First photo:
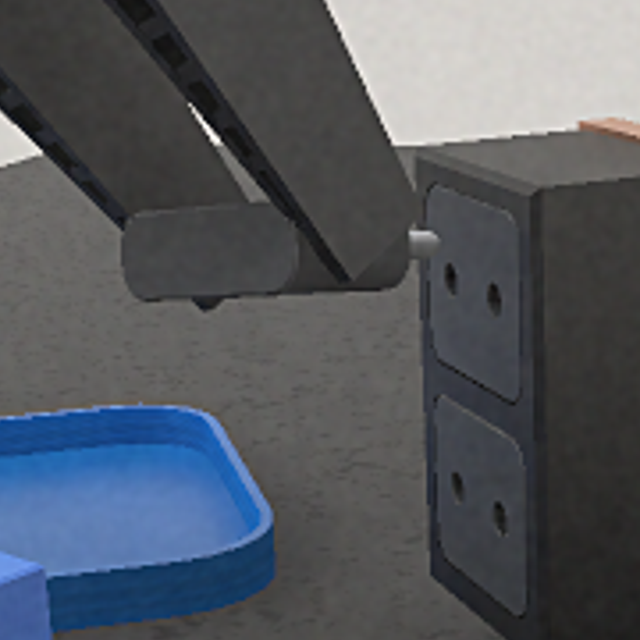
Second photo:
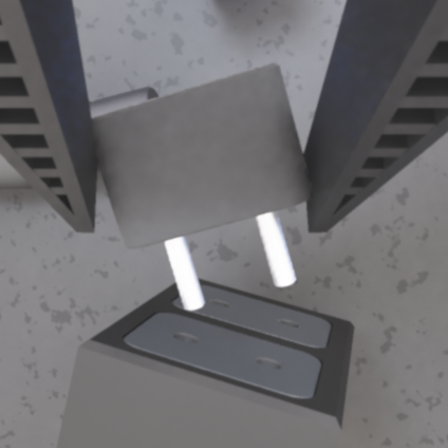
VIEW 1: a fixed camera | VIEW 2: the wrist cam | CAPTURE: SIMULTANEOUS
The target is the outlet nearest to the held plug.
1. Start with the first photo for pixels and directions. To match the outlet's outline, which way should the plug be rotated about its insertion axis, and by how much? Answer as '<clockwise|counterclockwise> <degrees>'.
clockwise 10.6
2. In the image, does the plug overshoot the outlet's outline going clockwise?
No.
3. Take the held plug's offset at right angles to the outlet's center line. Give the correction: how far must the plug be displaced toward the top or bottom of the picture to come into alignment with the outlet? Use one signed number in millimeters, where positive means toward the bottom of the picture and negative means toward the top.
+9.0 mm
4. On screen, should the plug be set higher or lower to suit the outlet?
lower
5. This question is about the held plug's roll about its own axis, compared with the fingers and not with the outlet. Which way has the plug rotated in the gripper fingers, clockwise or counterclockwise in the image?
Clockwise
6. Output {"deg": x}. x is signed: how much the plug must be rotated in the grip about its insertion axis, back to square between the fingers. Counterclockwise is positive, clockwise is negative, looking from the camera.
{"deg": 4.7}
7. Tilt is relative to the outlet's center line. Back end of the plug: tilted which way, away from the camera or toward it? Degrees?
Toward the camera, 29.3°
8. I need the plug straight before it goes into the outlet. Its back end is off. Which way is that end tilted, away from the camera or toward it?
Toward the camera.
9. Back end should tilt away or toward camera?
away
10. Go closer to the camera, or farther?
Farther.
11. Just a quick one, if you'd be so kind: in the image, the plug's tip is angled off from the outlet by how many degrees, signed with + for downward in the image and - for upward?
+2.9°
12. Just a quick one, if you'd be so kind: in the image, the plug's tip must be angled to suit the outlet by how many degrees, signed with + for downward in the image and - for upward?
-2.9°
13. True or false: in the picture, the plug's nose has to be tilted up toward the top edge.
True
